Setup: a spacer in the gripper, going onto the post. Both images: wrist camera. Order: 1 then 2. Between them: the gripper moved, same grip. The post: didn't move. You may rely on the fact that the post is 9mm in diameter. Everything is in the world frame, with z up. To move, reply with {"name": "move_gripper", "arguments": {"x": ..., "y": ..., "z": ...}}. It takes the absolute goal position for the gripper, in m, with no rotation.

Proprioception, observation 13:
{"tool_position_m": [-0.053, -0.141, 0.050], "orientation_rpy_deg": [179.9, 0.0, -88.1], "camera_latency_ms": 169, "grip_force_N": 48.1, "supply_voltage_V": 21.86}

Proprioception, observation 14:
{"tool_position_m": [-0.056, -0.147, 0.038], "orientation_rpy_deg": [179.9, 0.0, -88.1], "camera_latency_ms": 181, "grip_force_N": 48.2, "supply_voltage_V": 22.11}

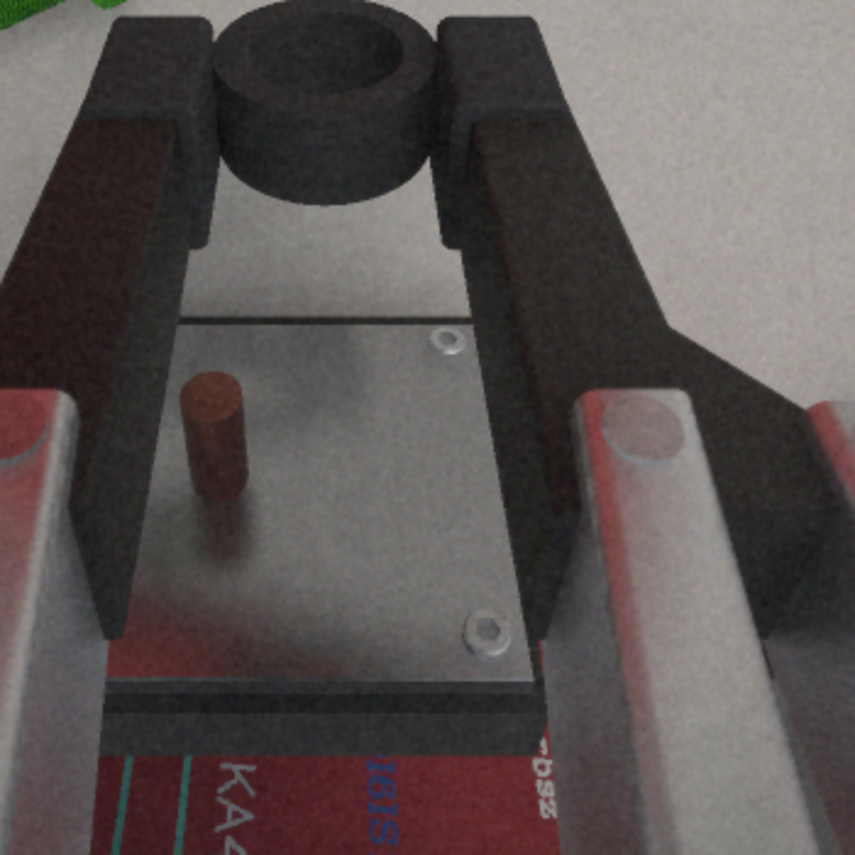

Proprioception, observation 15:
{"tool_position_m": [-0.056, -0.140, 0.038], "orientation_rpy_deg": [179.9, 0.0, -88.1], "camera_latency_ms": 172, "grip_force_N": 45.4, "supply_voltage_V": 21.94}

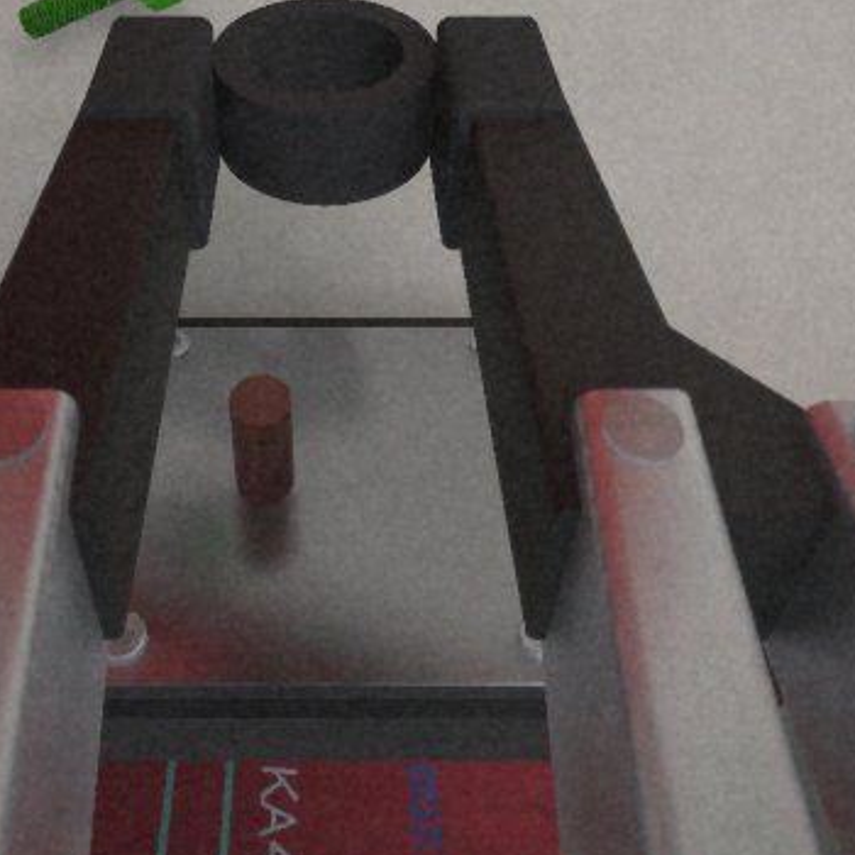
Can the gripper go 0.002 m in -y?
{"name": "move_gripper", "arguments": {"x": -0.056, "y": -0.142, "z": 0.038}}

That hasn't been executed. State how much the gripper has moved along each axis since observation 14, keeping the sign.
[0.000, 0.007, 0.000]
